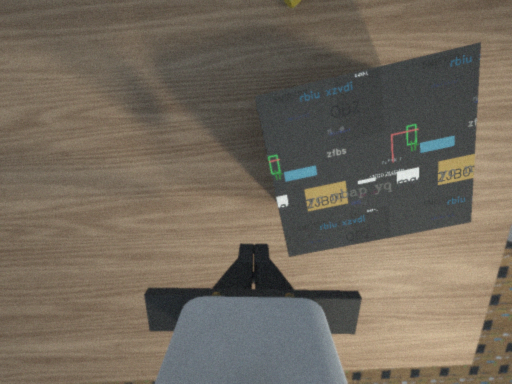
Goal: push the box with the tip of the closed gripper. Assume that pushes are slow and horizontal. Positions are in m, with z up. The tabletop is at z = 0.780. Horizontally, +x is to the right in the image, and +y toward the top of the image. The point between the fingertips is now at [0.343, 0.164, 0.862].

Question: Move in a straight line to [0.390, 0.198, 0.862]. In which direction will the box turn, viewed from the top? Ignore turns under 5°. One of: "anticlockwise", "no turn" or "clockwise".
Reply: anticlockwise

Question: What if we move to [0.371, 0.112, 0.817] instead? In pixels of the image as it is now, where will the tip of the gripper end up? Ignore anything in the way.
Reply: [285, 276]

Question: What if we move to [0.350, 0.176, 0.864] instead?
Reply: [264, 239]
